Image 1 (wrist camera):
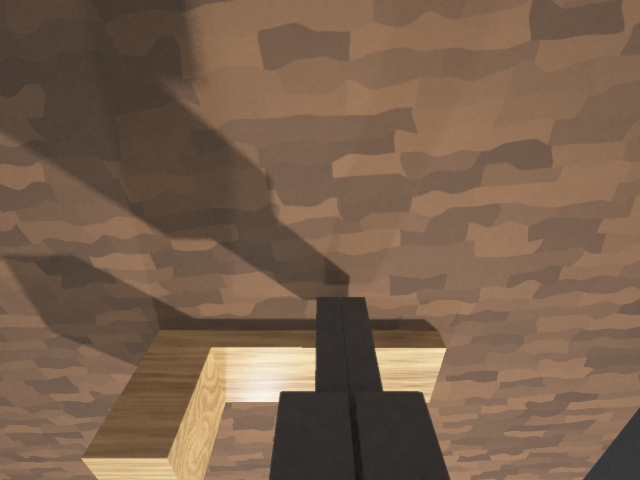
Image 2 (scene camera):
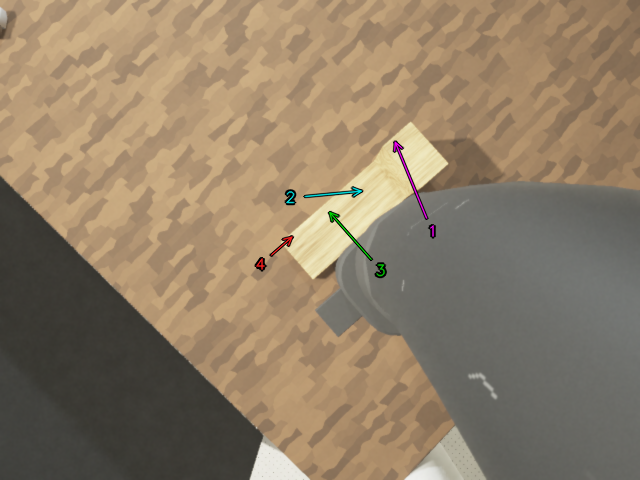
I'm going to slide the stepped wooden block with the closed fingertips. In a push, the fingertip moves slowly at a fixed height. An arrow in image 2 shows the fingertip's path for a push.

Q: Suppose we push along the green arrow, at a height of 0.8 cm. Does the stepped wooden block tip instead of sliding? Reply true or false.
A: false
